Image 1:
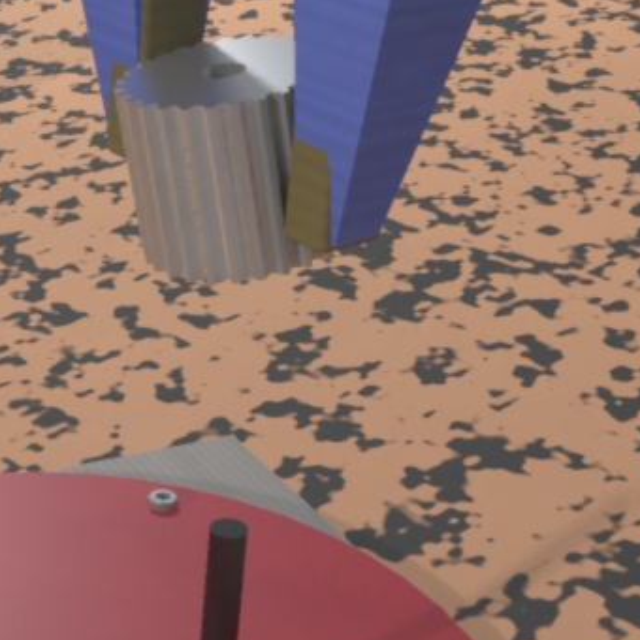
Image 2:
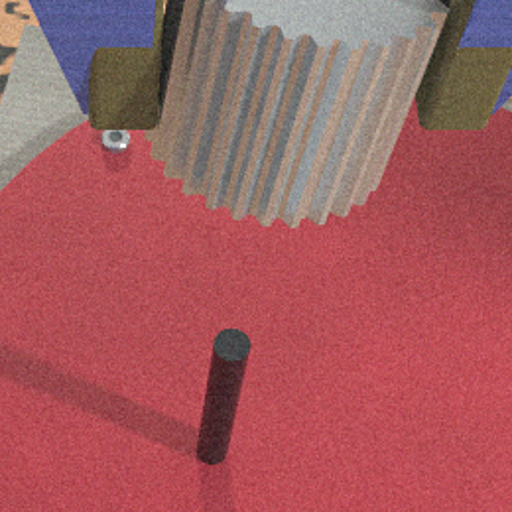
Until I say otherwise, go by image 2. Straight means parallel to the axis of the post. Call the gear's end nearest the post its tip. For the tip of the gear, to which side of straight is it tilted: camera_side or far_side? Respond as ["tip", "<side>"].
["tip", "camera_side"]
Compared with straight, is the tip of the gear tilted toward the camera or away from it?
The tip is tilted 12° toward the camera.
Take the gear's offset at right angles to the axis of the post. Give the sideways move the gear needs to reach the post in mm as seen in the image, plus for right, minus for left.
+0.7 mm
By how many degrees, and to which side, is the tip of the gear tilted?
5° to the left
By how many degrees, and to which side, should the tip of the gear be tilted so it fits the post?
5° to the right
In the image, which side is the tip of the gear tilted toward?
Left
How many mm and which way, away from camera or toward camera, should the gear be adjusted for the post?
1.3 mm toward the camera.
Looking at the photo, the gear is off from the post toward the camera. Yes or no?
No
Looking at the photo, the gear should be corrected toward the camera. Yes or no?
Yes
